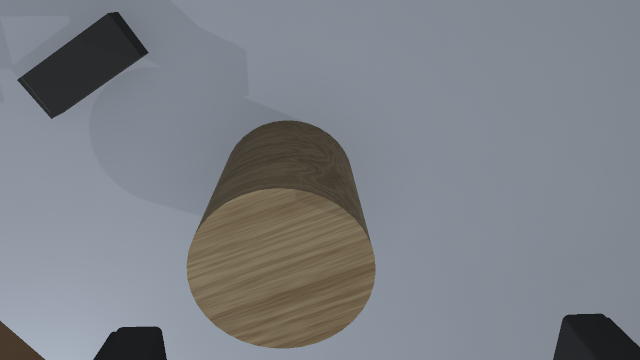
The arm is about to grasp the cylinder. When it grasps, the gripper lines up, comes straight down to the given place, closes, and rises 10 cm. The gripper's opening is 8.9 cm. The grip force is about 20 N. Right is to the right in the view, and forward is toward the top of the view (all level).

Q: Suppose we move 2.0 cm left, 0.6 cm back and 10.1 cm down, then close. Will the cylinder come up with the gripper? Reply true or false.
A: true
